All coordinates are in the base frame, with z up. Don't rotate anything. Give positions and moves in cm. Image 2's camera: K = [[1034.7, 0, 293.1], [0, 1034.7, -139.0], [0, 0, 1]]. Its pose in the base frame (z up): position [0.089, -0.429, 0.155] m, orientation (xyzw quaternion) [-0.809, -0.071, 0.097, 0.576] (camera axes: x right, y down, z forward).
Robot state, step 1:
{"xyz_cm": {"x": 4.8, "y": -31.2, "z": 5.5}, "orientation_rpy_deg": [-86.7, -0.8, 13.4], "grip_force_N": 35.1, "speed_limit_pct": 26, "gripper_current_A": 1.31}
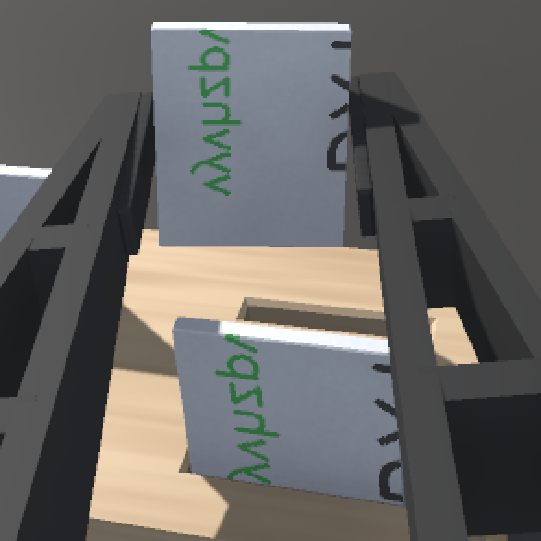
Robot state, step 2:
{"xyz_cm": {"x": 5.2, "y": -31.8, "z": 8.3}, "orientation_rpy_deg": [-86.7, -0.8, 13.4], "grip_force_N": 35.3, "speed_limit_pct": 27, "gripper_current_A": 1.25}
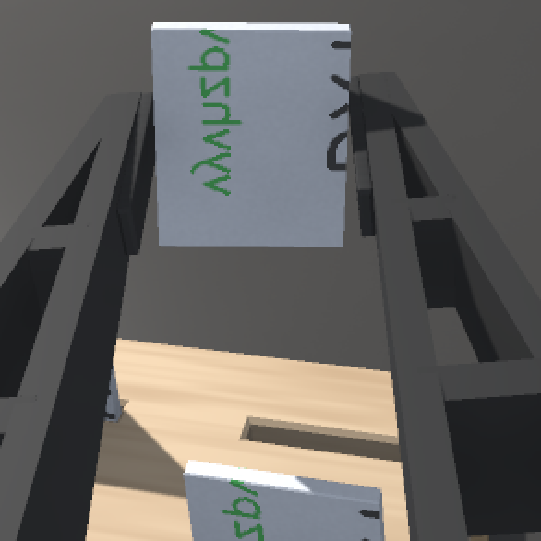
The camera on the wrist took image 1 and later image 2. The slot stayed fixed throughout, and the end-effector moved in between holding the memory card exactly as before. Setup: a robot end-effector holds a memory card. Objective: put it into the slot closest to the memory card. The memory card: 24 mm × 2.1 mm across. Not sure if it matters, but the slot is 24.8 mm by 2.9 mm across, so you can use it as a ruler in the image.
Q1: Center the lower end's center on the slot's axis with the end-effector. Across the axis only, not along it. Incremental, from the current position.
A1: {"x": 0.7, "y": 0.5, "z": 0.0}

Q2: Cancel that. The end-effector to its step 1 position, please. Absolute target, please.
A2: {"x": 4.8, "y": -31.2, "z": 5.5}

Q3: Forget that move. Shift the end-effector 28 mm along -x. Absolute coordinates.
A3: {"x": 2.4, "y": -31.8, "z": 8.3}
